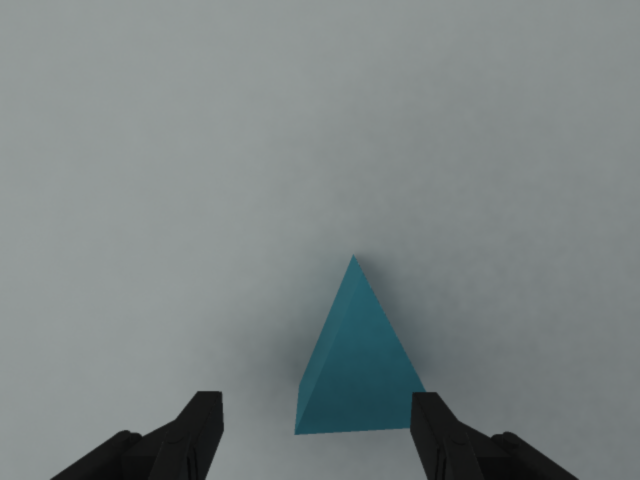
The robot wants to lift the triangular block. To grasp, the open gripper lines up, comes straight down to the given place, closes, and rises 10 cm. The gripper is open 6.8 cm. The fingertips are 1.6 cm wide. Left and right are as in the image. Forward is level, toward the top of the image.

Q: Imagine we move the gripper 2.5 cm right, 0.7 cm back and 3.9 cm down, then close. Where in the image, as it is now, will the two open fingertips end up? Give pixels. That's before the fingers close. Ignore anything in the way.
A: [299, 367] and [440, 368]

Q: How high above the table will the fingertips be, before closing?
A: 2.0 cm

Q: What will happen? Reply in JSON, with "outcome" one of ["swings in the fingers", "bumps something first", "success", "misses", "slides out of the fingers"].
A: {"outcome": "success"}

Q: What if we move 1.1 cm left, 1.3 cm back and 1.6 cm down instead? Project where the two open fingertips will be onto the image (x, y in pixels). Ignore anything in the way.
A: [209, 412] and [372, 412]

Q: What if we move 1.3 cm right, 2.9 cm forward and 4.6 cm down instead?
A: [273, 292] and [413, 293]

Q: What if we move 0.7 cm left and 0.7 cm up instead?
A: [197, 425] and [397, 426]

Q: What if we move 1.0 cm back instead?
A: [224, 435] and [409, 436]
